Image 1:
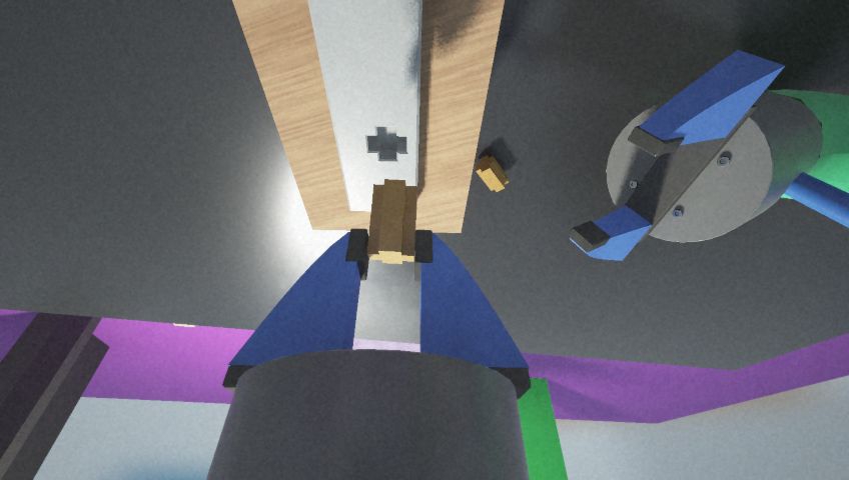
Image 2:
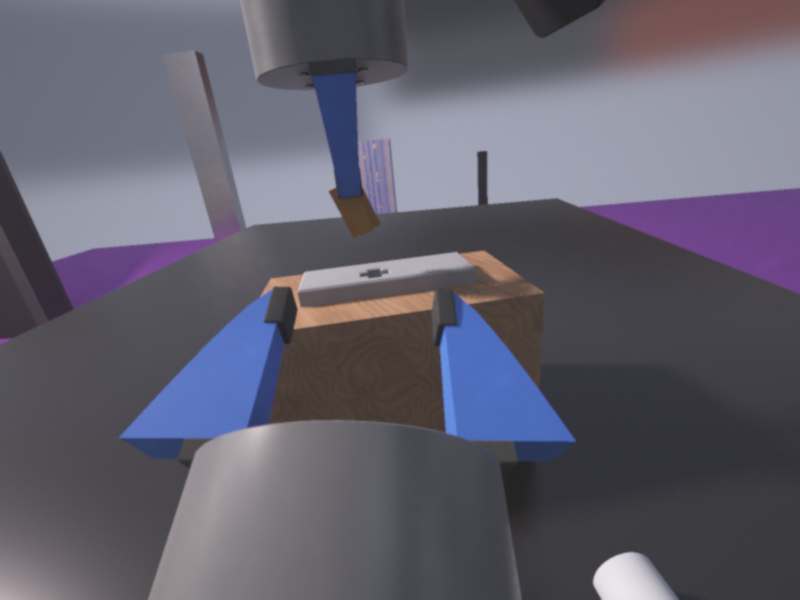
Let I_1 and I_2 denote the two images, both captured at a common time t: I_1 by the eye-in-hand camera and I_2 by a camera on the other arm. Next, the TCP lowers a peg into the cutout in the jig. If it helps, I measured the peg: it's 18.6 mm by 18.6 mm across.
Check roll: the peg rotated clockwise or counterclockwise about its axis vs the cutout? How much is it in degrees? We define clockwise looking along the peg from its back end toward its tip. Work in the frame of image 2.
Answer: 0°
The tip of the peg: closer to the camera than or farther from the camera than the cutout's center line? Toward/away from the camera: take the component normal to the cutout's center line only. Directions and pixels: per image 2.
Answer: closer
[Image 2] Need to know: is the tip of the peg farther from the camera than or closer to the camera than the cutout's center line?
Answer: closer
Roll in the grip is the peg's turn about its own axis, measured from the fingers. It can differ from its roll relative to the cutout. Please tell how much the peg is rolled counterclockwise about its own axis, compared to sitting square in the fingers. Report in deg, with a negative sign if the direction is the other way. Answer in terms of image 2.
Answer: 0
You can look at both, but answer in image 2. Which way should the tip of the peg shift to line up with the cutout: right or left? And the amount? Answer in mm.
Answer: right, 1.5 mm
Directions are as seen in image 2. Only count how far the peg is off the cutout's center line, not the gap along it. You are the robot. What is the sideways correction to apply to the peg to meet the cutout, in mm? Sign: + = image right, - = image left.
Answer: +1.5 mm
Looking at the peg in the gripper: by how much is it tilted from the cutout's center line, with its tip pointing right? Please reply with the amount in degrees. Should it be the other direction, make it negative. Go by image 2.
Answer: 20
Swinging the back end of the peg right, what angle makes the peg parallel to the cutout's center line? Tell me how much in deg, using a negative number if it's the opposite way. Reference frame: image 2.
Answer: 20
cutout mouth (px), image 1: (387, 144)
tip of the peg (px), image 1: (396, 189)
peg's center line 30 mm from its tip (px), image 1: (391, 256)
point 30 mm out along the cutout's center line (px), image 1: (382, 187)
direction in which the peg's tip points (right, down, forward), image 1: [0.04, -0.95, 0.31]
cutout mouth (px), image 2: (374, 272)
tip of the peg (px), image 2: (367, 230)
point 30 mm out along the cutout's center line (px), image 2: (369, 227)
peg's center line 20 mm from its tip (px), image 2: (351, 200)
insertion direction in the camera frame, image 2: [0.10, 0.92, 0.38]
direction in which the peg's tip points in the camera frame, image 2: [0.43, 0.83, 0.36]
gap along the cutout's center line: 29.4 mm
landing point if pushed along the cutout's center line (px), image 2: (372, 275)
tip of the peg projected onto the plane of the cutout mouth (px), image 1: (399, 147)
